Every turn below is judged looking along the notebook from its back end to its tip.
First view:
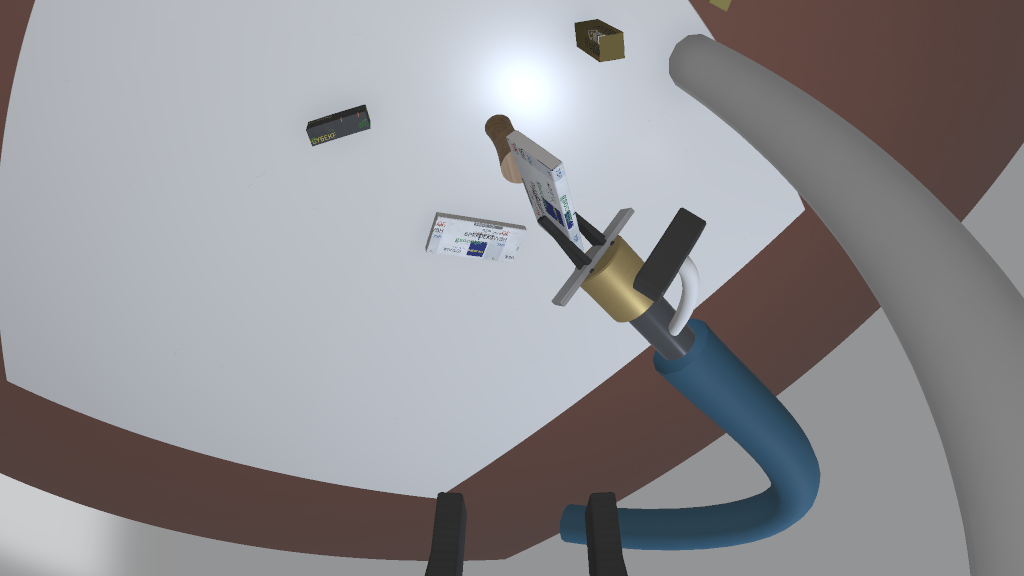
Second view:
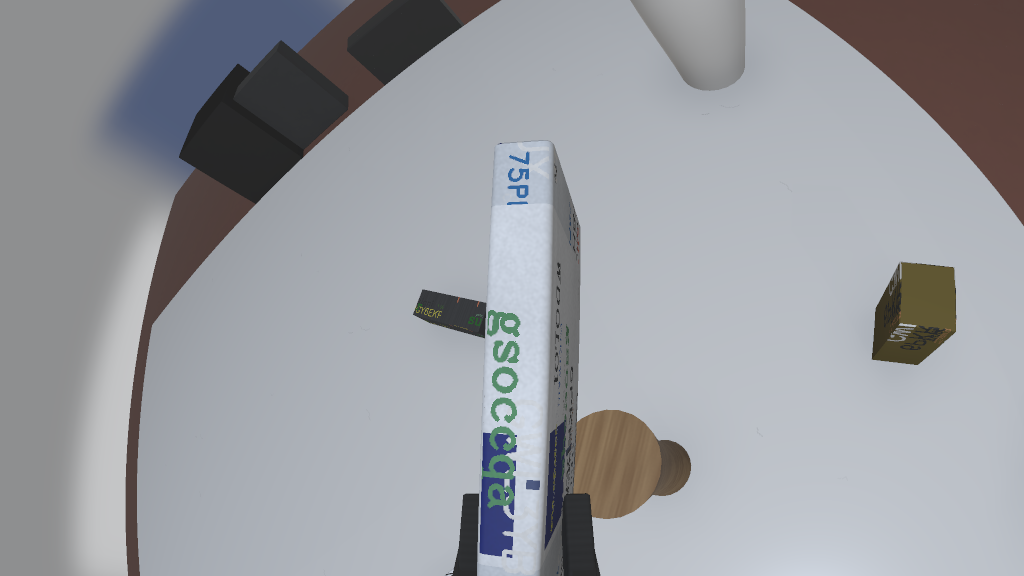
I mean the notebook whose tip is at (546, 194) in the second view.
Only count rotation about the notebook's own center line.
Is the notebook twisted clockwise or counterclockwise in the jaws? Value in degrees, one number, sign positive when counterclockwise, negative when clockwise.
12
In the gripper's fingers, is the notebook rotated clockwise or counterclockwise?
Counterclockwise
